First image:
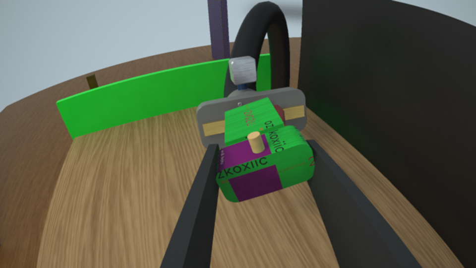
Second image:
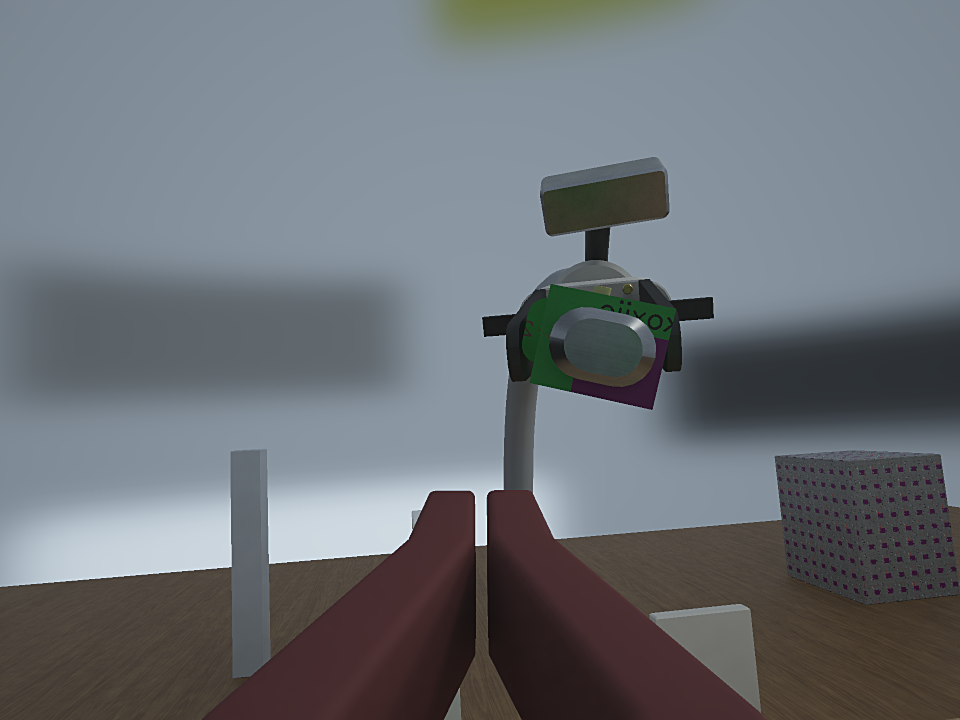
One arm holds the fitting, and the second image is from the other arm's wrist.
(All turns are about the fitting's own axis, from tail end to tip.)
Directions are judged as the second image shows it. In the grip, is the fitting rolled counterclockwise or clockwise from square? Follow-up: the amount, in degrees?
Clockwise, 16°
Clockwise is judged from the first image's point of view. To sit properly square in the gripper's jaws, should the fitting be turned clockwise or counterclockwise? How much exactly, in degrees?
Clockwise, 16°
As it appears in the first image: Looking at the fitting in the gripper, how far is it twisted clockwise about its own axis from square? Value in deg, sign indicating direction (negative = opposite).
-16
